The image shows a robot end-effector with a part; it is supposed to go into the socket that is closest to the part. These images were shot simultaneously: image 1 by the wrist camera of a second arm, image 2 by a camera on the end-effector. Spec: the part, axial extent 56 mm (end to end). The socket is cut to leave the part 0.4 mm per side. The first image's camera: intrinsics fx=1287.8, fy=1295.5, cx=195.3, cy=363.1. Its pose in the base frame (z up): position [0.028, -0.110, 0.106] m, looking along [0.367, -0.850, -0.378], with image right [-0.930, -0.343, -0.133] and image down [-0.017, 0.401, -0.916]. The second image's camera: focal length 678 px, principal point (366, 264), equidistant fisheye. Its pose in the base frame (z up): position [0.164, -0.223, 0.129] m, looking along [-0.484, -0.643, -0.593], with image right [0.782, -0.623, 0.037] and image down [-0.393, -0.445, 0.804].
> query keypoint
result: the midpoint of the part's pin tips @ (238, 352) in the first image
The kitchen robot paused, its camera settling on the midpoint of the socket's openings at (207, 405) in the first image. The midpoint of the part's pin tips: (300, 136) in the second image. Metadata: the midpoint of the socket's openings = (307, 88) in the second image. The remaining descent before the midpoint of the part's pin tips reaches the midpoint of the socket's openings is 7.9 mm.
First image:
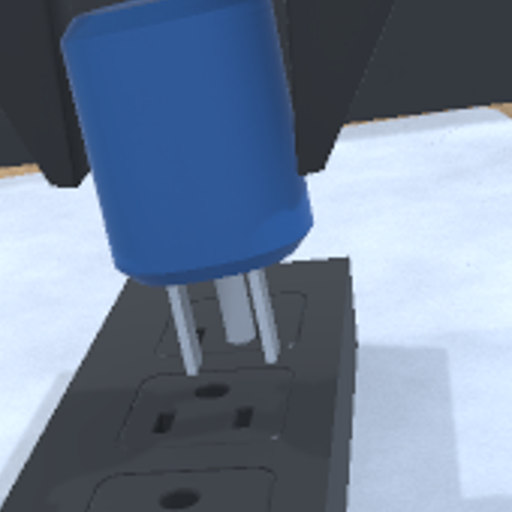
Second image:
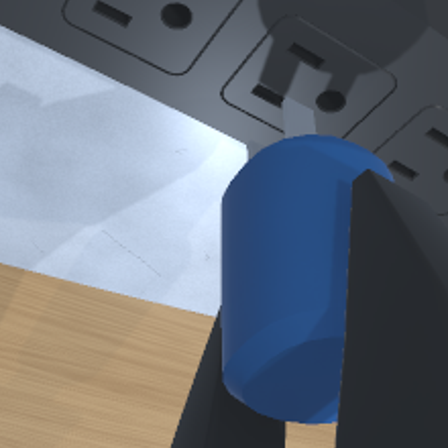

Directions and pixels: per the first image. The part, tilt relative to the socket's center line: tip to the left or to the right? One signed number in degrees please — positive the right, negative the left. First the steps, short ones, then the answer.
Tip at (238, 352)
50 mm back along its center line: (170, 40)
If it were straight, that would be at (197, 38)
The difference has a component of 26.7 px to the left
At about 6.73 px/mm, that's 26.7 / 6.73 = 4.0 mm
Its back end leans asin(4.0 / 50) = 5° that way, so its tip points to the right
=> 5
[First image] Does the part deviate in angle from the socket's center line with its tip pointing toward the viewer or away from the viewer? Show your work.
If it were straight, the part would be seen about 68° from end-on
It's seen about 72° from end-on
Its back end leans 72 - 68 = 4° away from the viewer, so its tip points toward the viewer
=> Toward
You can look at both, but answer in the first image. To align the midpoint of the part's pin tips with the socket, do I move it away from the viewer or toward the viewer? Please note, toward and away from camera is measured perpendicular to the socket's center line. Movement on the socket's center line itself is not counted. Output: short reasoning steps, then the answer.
The first image: tip at (238, 352), socket at (207, 405)
The second image: tip at (300, 136), socket at (307, 88)
Let g be the gap along the axis, d the offset away from the first image's camera, and s the offset to the right in the first image
s ≈ 6.1 mm
In the first image it looks 7.8 mm out along the axis: 0.91 g + 0.41 d - 0.01 s = 7.8
In the second image it looks -1.2 mm across the axis (right is positive): 0.91 d - 0.41 s = -1.2
Solving: g = 8.0 mm, d = 1.4 mm
=> Toward
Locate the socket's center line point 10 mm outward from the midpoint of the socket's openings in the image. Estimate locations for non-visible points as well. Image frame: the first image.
(199, 349)
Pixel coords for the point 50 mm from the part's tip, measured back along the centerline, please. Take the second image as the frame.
(324, 349)
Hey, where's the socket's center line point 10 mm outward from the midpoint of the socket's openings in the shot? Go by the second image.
(306, 120)
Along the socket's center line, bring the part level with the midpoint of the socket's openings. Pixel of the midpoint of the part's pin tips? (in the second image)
(301, 111)
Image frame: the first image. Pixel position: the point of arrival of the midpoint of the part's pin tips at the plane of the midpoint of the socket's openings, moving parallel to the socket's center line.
(244, 397)
